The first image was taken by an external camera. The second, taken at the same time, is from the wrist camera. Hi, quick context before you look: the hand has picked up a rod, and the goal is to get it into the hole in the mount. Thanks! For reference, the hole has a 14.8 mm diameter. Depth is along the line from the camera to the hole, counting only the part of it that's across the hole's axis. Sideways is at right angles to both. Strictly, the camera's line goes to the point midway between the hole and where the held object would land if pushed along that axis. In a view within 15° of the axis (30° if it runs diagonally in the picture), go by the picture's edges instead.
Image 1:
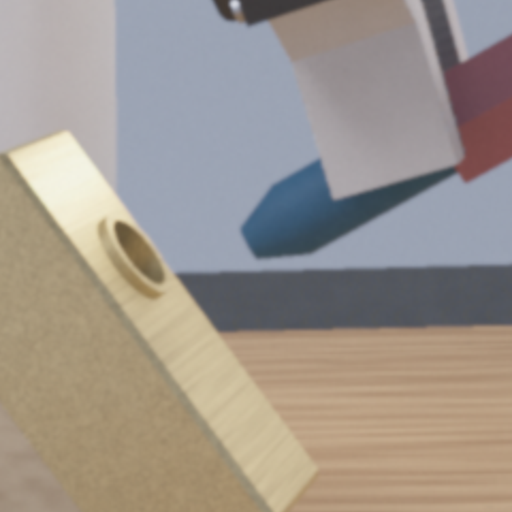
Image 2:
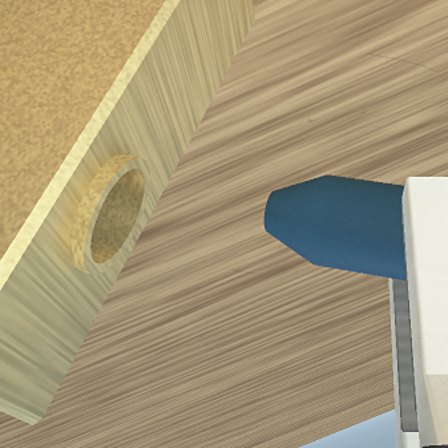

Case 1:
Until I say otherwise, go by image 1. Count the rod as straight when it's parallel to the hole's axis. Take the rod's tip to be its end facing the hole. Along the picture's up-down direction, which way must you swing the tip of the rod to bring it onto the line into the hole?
Downward
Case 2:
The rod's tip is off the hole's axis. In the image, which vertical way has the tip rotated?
Up
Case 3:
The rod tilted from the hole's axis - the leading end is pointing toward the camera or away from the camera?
Toward
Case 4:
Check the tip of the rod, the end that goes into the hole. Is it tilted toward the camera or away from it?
Toward the camera
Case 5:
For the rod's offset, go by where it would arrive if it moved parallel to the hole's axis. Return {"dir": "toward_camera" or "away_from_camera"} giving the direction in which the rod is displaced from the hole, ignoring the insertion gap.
{"dir": "toward_camera"}
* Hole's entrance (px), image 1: [139, 252]
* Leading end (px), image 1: [249, 243]
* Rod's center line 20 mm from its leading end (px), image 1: [350, 186]
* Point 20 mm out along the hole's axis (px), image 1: [223, 187]
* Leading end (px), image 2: [270, 211]
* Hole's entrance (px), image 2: [119, 215]
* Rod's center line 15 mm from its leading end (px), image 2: [361, 225]
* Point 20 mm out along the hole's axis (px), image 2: [240, 260]
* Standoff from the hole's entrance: 19.7 mm
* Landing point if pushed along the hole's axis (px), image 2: [161, 172]
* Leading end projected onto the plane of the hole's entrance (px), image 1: [164, 307]
